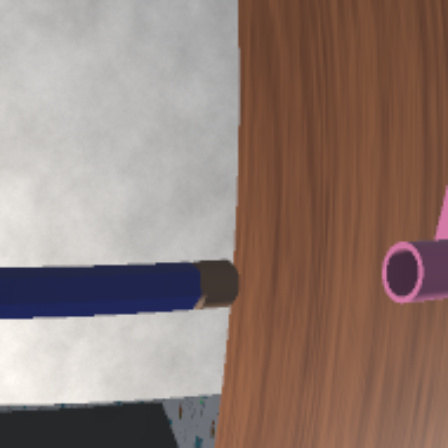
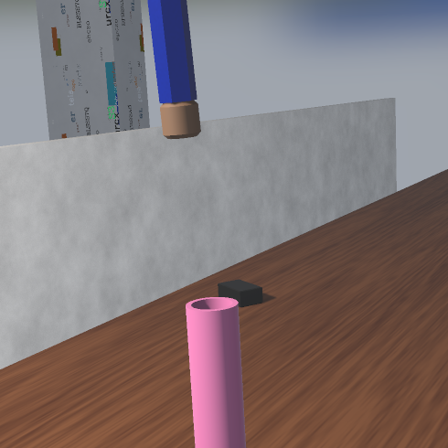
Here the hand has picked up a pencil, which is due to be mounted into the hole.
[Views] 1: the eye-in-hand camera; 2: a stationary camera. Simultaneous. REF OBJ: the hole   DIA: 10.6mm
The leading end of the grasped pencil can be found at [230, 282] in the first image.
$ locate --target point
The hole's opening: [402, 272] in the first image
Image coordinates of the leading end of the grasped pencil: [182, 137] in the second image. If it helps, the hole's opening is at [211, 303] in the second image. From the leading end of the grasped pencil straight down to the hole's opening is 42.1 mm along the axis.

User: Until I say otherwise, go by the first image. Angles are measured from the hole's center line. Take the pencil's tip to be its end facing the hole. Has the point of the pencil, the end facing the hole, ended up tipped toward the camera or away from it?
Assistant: Toward the camera

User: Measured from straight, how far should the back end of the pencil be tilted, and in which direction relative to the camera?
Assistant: 1.9°, toward the camera

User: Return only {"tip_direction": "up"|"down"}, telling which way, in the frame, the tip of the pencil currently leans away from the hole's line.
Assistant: {"tip_direction": "up"}

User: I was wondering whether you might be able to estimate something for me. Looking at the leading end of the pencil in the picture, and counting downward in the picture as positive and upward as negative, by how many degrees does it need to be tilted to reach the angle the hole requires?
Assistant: +2.2°

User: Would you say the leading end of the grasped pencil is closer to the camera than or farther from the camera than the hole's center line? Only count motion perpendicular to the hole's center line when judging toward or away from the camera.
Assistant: Farther
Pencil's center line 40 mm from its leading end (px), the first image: [32, 292]
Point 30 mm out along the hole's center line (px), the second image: [204, 186]
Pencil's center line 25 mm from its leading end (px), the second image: [170, 32]
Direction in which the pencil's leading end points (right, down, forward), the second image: [0.10, 0.97, 0.22]
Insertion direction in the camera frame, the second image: [0.05, 0.98, 0.20]
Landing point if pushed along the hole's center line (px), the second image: [193, 303]
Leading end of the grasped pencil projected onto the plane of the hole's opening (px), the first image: [386, 274]
